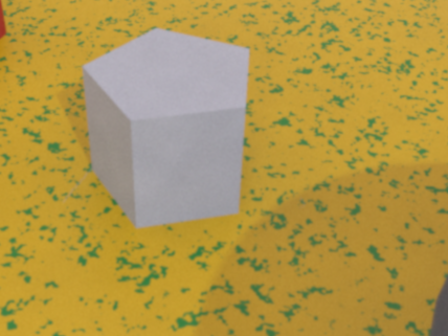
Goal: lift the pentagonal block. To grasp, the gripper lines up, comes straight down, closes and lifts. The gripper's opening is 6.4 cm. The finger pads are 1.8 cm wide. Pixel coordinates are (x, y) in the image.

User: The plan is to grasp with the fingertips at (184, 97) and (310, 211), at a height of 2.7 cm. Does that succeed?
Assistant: No.
